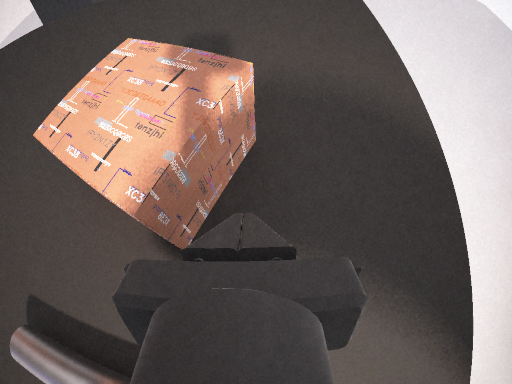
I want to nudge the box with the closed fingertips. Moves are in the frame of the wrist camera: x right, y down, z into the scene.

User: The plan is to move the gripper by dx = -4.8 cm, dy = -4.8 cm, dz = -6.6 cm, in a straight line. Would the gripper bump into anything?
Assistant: Yes

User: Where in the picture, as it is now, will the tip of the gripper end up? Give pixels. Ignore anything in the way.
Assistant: [130, 126]

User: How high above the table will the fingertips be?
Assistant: 10.8 cm
